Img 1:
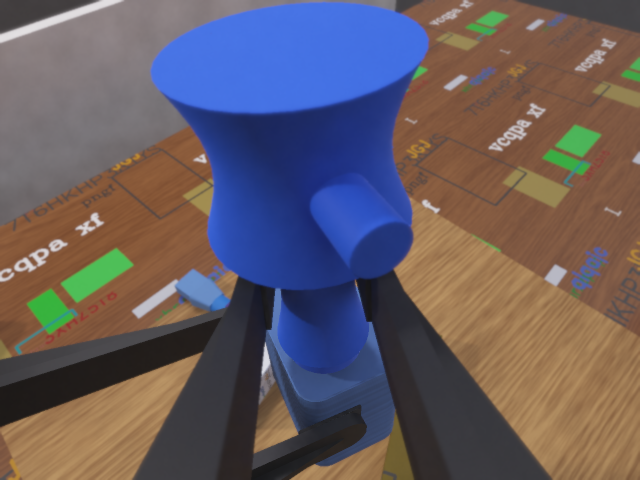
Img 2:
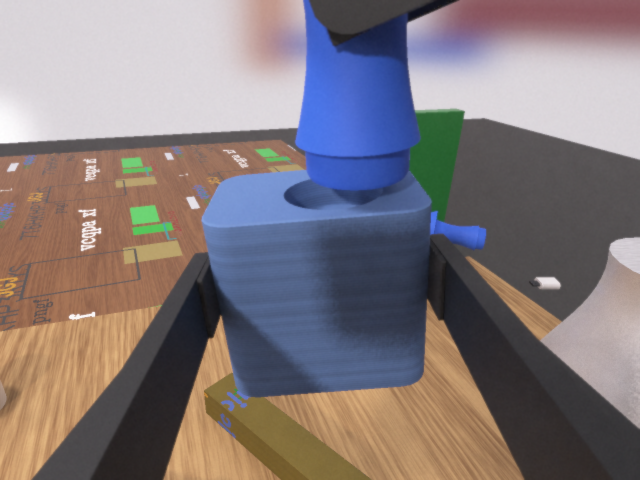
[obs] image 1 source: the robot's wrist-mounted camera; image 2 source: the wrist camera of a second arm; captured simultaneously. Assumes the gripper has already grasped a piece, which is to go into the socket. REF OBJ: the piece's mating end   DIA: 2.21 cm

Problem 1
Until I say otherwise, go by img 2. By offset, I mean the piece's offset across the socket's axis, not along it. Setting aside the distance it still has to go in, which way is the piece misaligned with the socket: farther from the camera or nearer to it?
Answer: Nearer

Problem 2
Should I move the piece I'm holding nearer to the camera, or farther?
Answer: I should move it farther.

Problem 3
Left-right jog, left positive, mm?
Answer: 5.6 mm

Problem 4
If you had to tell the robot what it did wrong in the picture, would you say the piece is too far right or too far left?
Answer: I'd say it's too far right.

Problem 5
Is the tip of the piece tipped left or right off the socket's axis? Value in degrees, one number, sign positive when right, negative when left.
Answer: -1
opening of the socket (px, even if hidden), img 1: (322, 334)
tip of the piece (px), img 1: (324, 341)
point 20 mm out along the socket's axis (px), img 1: (318, 291)
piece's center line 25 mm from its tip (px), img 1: (317, 286)
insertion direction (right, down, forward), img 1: [0.07, 0.73, 0.68]
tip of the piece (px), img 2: (357, 172)
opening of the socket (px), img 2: (332, 191)
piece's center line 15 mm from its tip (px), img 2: (356, 101)
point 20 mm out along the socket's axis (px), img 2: (327, 99)
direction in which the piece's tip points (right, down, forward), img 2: [0.06, 0.88, 0.47]
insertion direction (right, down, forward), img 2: [0.08, 0.89, 0.44]
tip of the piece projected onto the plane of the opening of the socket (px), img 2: (358, 191)
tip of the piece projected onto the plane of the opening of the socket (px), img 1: (325, 349)
